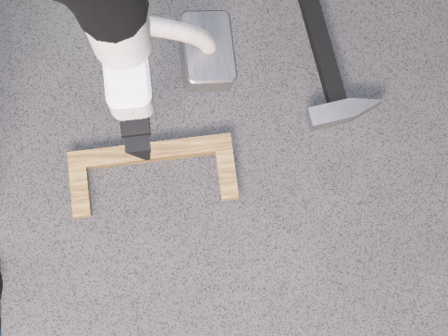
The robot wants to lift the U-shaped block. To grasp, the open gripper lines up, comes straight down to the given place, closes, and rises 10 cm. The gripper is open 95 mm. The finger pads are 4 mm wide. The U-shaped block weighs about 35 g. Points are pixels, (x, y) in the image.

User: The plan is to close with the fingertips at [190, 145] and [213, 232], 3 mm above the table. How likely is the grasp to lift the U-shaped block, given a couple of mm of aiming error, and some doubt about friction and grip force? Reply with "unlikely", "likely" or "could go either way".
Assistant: unlikely
